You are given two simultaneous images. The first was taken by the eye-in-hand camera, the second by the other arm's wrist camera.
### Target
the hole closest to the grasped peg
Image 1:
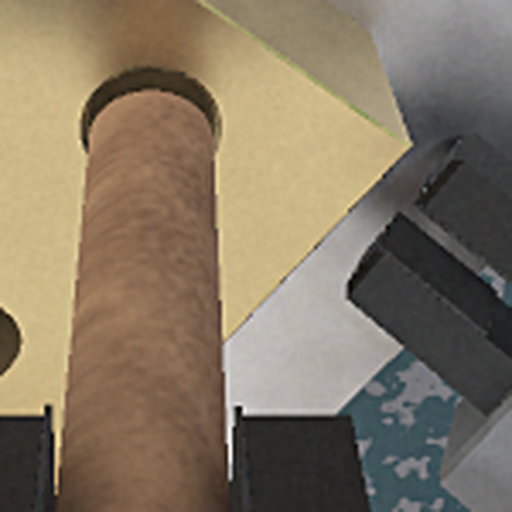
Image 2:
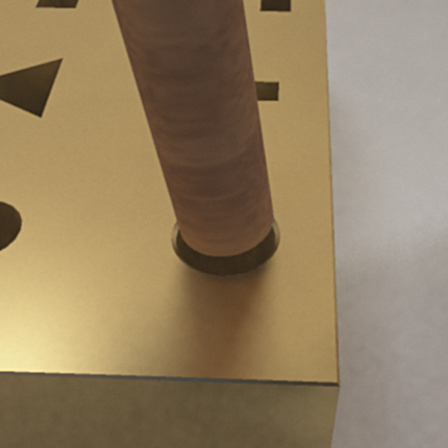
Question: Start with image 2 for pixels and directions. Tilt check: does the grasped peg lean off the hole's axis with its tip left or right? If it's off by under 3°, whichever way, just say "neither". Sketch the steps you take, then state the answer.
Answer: Tip at (226, 219)
30 mm back along its center line: (191, 61)
If it were straight, that would be at (219, 51)
The difference has a component of 27.6 px left
At about 7.88 px/mm, that's 27.6 / 7.88 = 3.5 mm
Its rear end leans asin(3.5 / 30) = 7° that way, so its tip points right
So: Right
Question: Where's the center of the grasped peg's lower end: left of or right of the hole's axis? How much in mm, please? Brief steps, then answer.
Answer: Tip at (226, 219), hole at (225, 235)
Gap along the axis ≈ 3.5 mm
Pushed straight in, it lands at (226, 234)
Its miss has a component of 1.3 px right
Scale that way ≈ 6.21 px/mm
Offset = 1.3 / 6.21 = 0.2 mm
So: Right, 0.2 mm
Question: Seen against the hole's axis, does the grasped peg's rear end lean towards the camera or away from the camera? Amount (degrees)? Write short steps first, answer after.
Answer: If it were straight, the grasped peg would be seen about 46° from end-on
It's seen about 43° from end-on
Its rear end leans 46 - 43 = 3° towards the camera, so its tip points away from the camera
So: Towards, 3°
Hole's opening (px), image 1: (151, 129)
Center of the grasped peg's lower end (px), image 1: (151, 141)
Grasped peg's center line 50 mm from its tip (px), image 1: (143, 489)
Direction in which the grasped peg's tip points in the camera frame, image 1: [-0.01, -0.53, 0.85]
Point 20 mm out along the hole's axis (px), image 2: (221, 136)
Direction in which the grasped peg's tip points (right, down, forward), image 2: [0.12, 0.60, 0.79]
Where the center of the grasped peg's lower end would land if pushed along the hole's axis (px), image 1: (151, 127)
